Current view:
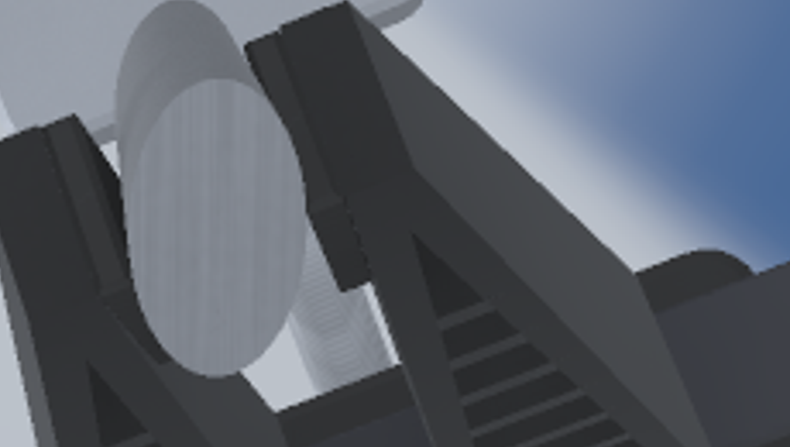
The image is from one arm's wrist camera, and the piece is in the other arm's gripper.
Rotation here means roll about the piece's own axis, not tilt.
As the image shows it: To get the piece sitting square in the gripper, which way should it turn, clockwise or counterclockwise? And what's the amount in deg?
22° counterclockwise
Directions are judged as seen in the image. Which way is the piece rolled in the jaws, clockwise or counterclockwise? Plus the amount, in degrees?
22° clockwise
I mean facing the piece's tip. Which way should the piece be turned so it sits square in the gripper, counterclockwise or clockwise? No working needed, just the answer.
Counterclockwise
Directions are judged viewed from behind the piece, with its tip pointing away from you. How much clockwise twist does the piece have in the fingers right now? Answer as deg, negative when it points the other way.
-22
